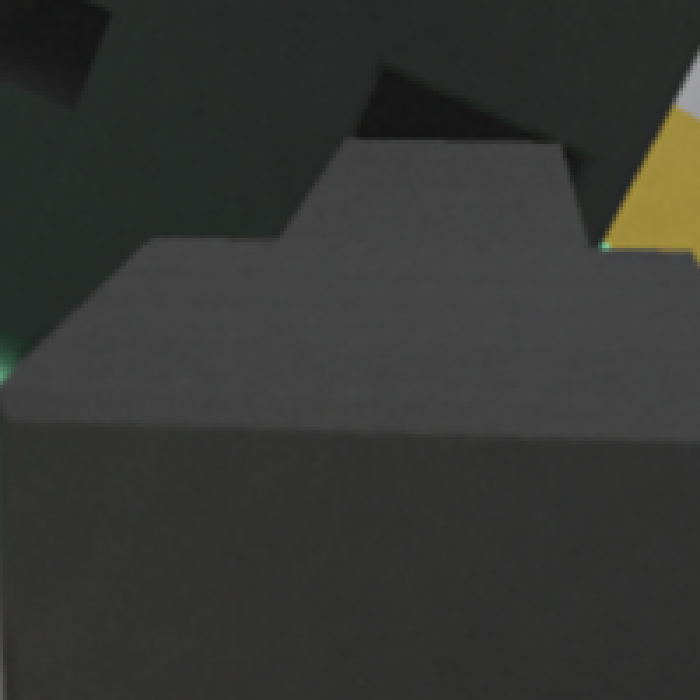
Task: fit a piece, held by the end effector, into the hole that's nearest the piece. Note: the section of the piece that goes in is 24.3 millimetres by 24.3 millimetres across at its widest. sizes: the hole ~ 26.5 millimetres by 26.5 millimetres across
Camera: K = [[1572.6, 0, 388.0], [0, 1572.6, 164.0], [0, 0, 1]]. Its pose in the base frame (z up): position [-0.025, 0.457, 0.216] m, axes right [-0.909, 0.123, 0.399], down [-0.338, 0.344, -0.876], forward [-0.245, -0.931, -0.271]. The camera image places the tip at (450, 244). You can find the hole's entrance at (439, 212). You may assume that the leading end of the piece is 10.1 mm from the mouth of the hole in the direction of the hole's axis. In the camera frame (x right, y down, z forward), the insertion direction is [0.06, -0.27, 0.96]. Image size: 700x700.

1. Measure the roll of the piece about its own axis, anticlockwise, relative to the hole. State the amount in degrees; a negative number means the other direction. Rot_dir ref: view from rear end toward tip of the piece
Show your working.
Across its tip, its midline runs from (352, 242) to (550, 247)
Matched to the hole, that would run from (360, 204) to (541, 285)
So it's rolled about 23° anticlockwise
Answer: 23

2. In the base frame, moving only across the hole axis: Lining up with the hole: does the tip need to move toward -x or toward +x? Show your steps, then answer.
Move to the right ≈ -1.6 mm, along [-0.92, 0.18, 0.35]
Move away from the viewer ≈ -0.6 mm, along [-0.34, 0.07, -0.94]
x: -1.6 × -0.92 + -0.6 × -0.34 = 1.7 mm
Answer: +x

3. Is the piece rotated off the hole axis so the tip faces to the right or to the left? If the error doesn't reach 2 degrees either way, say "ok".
ok

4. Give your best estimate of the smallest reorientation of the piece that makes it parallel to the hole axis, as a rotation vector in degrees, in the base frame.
[-6, 1, 3]

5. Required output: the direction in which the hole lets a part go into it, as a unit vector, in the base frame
[-0.20, -0.98, 0.00]

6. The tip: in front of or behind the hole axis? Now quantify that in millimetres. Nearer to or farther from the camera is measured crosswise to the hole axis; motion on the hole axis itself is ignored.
0.6 mm behind

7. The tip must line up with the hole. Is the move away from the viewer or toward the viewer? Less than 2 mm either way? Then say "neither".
neither

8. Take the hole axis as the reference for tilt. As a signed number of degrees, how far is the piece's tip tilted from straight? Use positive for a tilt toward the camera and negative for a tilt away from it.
-7°

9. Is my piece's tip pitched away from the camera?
Yes.
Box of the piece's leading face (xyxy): [351, 144, 552, 343]
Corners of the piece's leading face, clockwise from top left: (352, 144), (552, 149), (547, 343), (351, 338)
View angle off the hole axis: 18 degrees
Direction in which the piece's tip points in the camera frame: [0.07, -0.16, 0.99]
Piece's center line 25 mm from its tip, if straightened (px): (446, 325)
